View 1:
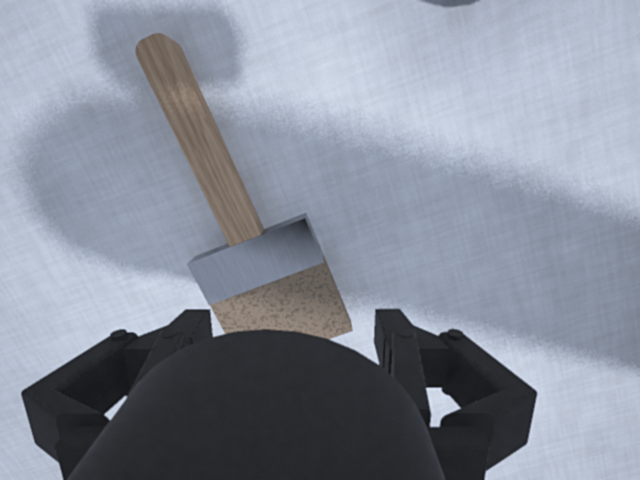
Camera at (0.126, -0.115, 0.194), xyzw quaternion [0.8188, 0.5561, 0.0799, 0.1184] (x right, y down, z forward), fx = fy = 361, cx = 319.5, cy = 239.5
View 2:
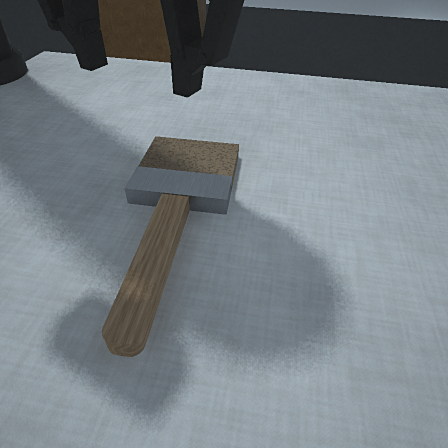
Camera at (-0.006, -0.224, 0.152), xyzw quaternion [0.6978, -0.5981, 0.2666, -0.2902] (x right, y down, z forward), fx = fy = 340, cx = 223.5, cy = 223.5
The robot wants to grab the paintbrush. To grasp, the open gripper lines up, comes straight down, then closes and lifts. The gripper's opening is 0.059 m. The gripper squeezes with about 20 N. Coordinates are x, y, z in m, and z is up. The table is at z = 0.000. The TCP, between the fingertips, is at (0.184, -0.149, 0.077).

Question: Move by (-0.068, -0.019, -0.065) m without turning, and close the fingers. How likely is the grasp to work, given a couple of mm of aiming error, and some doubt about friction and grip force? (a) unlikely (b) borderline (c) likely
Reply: b
